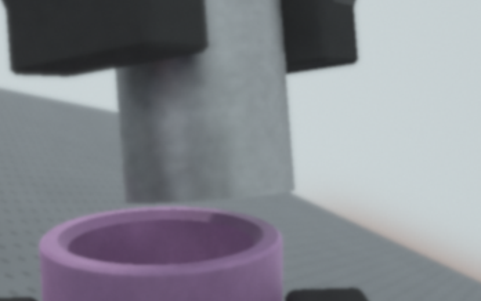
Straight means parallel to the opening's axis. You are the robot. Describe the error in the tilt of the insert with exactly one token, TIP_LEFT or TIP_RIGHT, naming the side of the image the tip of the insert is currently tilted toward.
TIP_RIGHT
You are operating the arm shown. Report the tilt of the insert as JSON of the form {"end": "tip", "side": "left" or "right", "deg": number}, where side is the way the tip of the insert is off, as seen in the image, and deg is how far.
{"end": "tip", "side": "right", "deg": 3}
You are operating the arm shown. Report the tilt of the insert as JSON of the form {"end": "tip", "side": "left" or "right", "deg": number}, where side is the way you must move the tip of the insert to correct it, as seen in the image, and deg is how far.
{"end": "tip", "side": "left", "deg": 3}
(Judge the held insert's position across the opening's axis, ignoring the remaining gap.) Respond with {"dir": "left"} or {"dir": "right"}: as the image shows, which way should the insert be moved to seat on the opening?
{"dir": "left"}
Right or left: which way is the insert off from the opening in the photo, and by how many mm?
Right, 5.7 mm
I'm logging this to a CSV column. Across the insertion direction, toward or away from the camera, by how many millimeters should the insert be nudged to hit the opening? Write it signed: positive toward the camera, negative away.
1.3
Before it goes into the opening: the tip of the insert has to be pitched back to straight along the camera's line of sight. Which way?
Away from the lens
